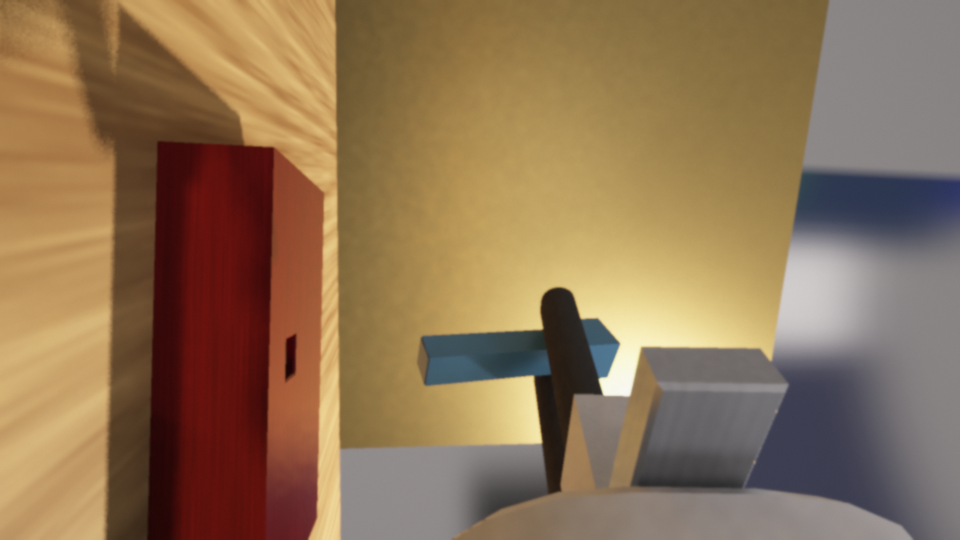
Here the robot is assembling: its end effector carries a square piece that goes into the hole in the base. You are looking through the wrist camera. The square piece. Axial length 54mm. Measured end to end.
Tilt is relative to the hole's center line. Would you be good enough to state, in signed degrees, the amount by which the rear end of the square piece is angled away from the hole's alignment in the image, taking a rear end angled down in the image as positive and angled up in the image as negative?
-4°

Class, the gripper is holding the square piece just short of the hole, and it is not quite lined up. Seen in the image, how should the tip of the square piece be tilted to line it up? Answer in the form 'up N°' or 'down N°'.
up 4°

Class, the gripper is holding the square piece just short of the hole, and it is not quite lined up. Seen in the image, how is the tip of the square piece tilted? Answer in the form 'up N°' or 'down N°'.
down 4°

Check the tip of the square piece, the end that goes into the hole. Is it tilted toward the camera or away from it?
Toward the camera

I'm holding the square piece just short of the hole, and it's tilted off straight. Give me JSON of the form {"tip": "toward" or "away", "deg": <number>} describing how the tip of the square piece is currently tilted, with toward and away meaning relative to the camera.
{"tip": "toward", "deg": 13}

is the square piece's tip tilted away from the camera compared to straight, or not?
no

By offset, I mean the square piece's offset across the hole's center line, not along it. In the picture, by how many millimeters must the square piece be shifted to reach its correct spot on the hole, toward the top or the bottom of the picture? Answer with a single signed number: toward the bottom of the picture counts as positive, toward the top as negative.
-1 mm

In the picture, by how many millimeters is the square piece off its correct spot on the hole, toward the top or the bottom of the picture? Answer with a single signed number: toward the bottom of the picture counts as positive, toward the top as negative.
+1 mm

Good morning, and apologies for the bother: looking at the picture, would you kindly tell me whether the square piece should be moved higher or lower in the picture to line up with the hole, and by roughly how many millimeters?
Higher, by 1 mm
